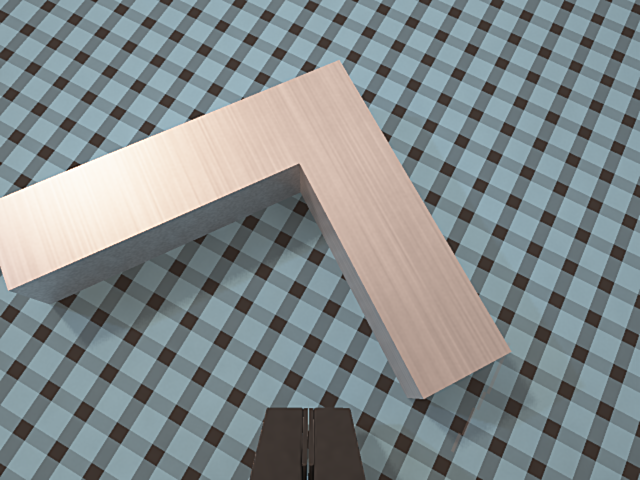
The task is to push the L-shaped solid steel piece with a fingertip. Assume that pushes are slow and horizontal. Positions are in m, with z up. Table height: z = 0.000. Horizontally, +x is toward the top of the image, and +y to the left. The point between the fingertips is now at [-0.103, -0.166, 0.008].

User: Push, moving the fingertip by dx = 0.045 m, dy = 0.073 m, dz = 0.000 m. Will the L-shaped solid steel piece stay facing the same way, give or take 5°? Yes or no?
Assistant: No

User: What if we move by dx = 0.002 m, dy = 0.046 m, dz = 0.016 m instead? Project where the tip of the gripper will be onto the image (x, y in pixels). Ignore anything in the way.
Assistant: [72, 425]

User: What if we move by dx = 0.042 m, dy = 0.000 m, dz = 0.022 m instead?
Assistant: [309, 218]
